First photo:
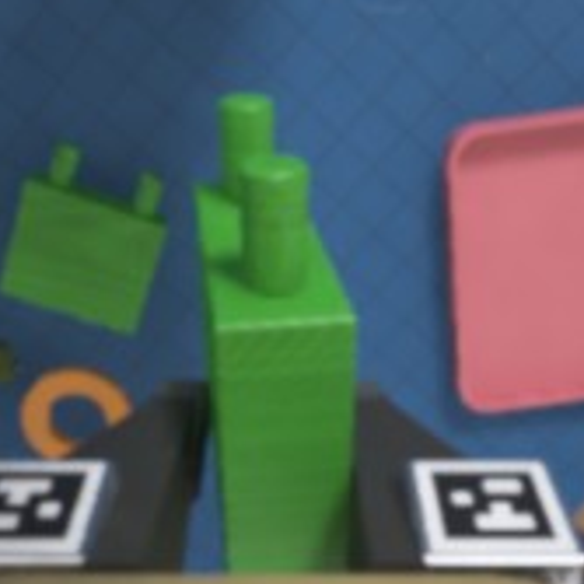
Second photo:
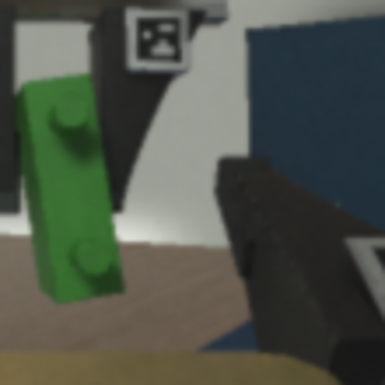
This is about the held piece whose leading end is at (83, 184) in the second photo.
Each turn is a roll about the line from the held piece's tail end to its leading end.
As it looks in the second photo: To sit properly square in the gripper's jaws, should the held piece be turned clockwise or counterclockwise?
Clockwise

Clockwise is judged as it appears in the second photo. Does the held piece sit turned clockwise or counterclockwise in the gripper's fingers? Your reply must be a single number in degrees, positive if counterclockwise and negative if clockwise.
9

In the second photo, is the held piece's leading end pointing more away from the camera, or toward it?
Toward

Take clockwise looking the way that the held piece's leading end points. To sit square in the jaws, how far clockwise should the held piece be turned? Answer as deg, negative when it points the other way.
-9
